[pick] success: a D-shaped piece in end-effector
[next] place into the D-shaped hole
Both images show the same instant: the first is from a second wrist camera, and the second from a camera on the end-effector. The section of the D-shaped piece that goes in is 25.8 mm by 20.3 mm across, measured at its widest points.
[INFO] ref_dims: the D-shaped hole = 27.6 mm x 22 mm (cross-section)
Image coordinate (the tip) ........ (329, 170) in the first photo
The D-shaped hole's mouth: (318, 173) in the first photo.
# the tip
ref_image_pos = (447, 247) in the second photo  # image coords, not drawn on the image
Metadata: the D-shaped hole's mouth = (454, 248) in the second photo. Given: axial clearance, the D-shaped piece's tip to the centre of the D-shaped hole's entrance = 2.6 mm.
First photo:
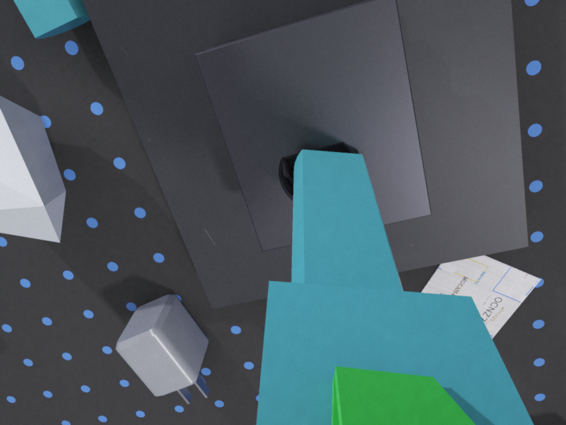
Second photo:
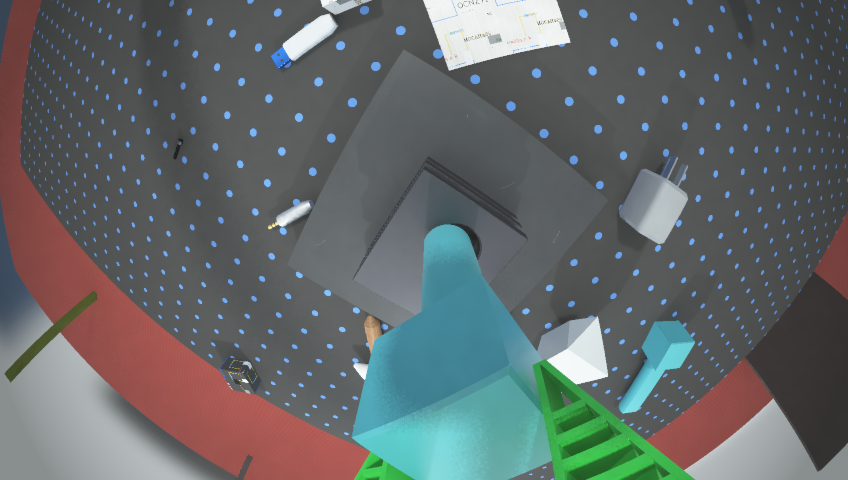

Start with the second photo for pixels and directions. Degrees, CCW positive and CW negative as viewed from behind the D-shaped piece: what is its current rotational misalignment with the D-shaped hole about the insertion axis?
-20°

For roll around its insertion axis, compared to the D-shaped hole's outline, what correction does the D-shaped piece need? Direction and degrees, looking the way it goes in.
Counterclockwise 20°

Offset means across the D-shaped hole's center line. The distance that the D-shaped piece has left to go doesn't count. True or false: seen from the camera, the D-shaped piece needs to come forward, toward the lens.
False

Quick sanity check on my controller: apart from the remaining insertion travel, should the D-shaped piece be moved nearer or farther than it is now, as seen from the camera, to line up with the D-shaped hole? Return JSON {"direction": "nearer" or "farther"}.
{"direction": "farther"}

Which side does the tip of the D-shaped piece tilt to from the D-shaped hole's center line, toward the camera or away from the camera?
Away

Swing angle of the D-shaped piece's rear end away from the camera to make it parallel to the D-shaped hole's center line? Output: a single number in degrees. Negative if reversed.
5
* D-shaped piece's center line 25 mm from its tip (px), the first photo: (334, 205)
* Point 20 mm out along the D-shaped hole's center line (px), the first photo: (318, 194)
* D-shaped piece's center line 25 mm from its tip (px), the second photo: (449, 267)
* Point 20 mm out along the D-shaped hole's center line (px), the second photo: (455, 267)
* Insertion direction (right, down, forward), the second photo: [0.07, -0.42, 0.90]
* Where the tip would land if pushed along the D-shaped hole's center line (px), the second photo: (447, 245)
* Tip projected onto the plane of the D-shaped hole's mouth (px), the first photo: (329, 168)

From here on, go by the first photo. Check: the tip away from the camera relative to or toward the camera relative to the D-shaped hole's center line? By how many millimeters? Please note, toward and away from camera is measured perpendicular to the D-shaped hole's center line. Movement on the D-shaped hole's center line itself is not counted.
1.7 mm toward
